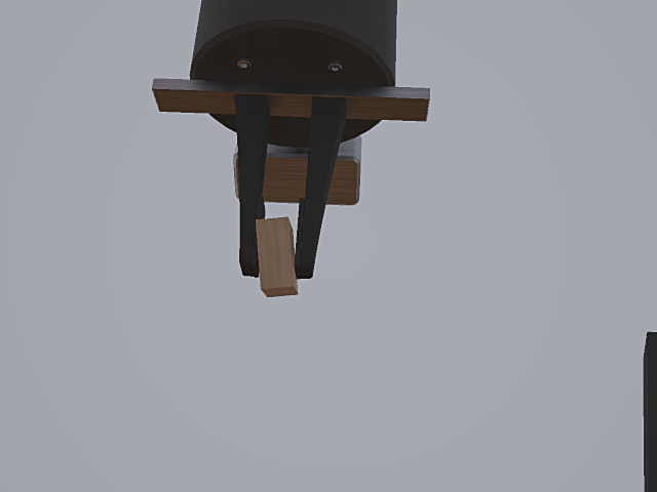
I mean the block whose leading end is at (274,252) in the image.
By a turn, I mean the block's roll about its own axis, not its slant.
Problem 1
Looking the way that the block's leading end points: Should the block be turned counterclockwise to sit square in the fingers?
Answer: yes

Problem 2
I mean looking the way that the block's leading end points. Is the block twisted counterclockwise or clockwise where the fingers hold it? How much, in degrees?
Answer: 8 degrees clockwise

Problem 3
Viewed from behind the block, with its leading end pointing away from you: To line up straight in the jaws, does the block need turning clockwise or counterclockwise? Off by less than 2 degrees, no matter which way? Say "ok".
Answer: counterclockwise

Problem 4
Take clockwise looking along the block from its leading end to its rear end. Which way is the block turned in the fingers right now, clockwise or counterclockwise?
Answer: counterclockwise
